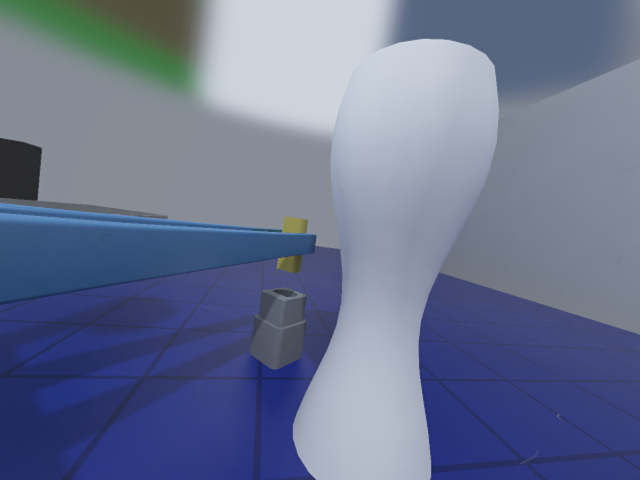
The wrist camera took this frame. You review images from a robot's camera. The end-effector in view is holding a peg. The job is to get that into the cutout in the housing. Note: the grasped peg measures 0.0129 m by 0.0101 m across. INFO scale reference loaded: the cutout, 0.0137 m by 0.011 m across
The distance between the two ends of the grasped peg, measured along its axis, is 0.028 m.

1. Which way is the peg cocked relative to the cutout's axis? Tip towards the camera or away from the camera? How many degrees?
0°
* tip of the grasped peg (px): (288, 270)
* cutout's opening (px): (284, 292)
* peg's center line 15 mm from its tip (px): (292, 242)
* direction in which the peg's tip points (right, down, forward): [-0.15, 0.99, 0.06]
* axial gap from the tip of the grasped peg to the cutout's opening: 12.7 mm
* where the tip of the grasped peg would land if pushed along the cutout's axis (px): (285, 292)
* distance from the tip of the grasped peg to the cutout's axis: 0.3 mm
